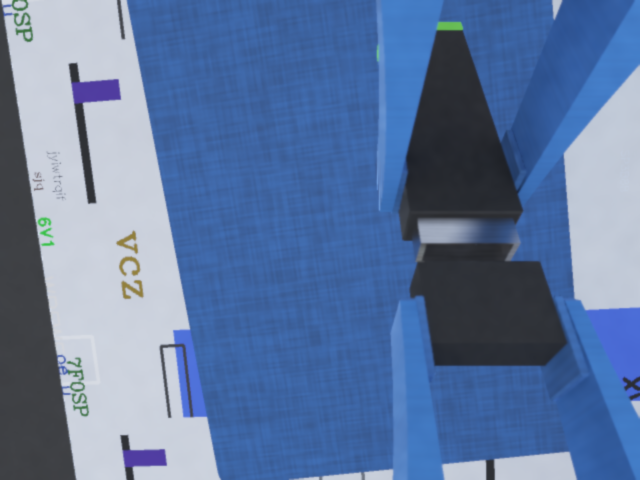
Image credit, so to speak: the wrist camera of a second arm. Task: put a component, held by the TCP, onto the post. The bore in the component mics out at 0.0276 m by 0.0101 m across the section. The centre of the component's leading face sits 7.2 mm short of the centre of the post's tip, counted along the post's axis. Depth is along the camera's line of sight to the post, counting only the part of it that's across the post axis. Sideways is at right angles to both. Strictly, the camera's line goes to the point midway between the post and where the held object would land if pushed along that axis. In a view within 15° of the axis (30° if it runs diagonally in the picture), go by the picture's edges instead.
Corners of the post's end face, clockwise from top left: (421, 243), (520, 243), (509, 261), (415, 261)
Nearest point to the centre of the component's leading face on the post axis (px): (471, 274)
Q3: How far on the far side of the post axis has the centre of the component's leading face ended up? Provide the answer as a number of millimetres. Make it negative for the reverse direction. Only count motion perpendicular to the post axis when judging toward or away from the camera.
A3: 0.0
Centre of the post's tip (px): (466, 252)
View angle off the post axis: 57.1°
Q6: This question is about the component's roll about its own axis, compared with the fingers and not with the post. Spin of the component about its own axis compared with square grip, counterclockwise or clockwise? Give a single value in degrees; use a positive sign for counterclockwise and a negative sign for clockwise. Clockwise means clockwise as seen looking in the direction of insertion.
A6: 0.0
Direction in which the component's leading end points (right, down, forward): [0.00, -0.80, 0.60]
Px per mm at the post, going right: 3.8
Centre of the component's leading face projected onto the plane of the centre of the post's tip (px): (466, 252)
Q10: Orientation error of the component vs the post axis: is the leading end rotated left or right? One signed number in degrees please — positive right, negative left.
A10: 0.0
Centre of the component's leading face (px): (471, 274)
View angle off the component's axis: 59.6°
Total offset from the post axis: 0.0 mm
